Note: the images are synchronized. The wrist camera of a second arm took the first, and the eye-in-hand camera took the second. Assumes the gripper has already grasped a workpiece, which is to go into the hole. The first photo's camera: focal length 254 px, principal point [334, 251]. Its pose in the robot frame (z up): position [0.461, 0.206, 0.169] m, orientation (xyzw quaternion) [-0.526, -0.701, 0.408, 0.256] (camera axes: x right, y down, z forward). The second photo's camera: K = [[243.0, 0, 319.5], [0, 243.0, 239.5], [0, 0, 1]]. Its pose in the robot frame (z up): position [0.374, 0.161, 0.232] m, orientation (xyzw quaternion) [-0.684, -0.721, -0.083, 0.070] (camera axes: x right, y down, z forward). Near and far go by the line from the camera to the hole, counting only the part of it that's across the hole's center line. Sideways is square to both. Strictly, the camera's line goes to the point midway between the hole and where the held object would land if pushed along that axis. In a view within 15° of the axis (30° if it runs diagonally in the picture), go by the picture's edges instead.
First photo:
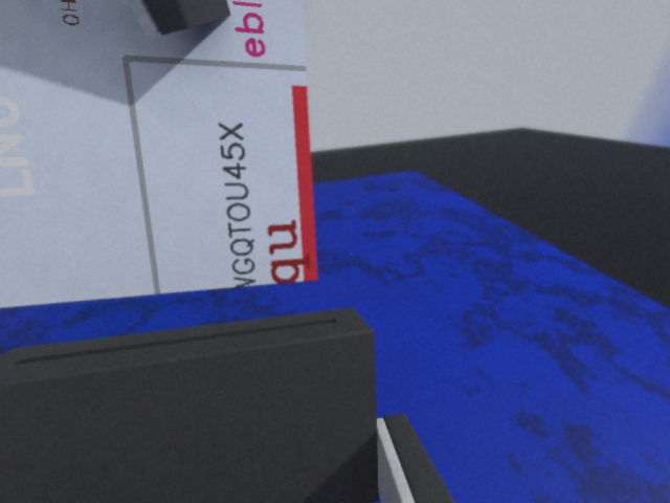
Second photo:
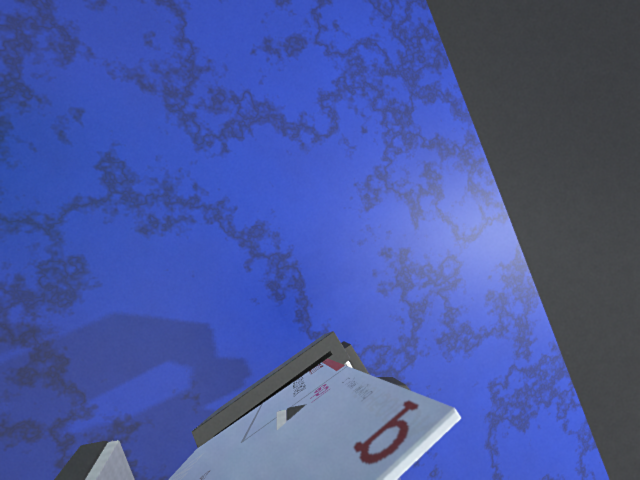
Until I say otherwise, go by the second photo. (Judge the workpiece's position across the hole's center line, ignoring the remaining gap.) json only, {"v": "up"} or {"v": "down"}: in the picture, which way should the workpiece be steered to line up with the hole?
{"v": "up"}
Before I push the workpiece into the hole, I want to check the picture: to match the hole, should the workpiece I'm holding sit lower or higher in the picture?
higher
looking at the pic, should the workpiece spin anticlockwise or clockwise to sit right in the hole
anticlockwise
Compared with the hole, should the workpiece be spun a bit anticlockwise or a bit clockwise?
anticlockwise
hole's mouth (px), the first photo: [195, 338]
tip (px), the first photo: [172, 292]
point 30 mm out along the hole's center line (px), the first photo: [175, 177]
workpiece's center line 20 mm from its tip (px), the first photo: [158, 182]
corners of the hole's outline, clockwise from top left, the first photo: [14, 364], [26, 358], [332, 319], [334, 322]
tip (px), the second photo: [268, 400]
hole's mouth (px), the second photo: [277, 392]
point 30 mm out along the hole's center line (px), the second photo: [271, 410]
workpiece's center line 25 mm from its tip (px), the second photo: [260, 419]
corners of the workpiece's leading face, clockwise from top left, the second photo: [201, 445], [324, 360], [326, 362], [201, 448]
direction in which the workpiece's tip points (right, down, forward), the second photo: [-0.10, 0.39, 0.91]
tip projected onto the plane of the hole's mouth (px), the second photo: [270, 396]
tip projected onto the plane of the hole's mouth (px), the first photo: [178, 340]
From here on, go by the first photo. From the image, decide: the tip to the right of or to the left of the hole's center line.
left
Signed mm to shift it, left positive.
-2.6 mm
